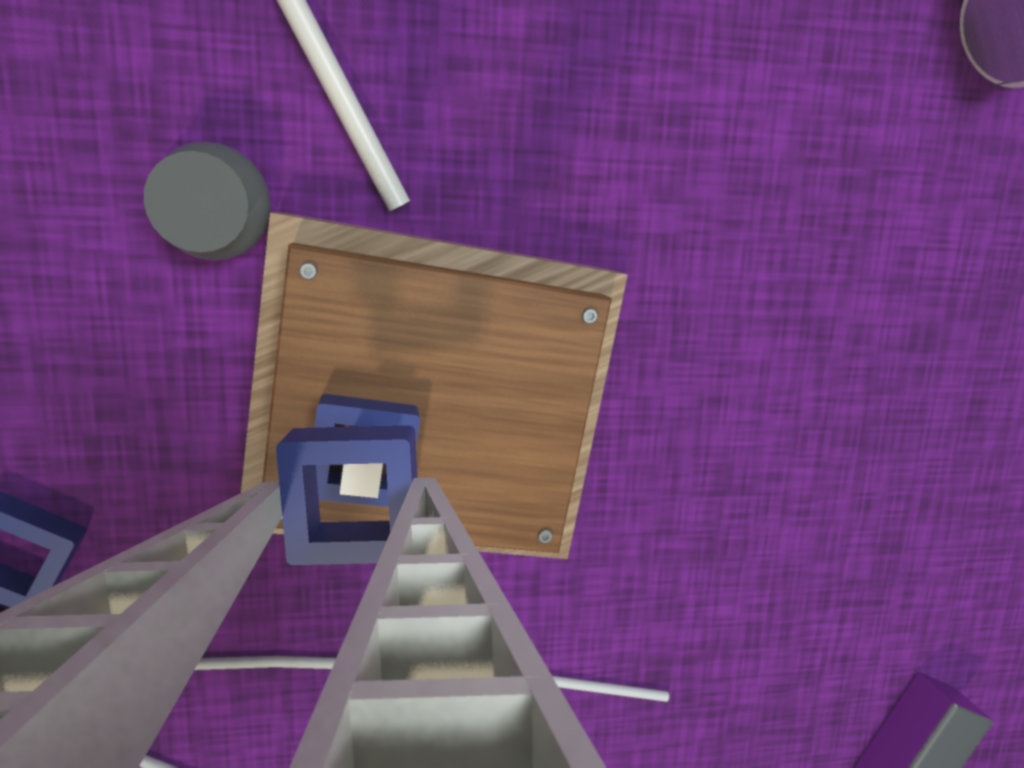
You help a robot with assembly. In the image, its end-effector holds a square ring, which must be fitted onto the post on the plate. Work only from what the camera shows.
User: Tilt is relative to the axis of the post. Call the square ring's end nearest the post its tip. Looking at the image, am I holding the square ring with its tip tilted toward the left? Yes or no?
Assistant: No

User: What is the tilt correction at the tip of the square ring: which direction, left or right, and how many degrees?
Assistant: Left, 8°

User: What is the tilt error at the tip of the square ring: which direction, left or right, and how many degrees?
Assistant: Right, 8°

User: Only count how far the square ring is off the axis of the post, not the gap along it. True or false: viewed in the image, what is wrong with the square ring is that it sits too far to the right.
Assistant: False

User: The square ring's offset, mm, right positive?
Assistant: -0.9 mm

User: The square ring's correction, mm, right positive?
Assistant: 0.9 mm

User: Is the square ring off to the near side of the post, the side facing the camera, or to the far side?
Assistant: near

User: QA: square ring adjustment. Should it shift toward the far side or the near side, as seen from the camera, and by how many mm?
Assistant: Far side, 5.9 mm

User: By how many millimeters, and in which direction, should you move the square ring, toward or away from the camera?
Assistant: 5.9 mm away from the camera

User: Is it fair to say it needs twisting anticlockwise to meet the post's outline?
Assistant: No
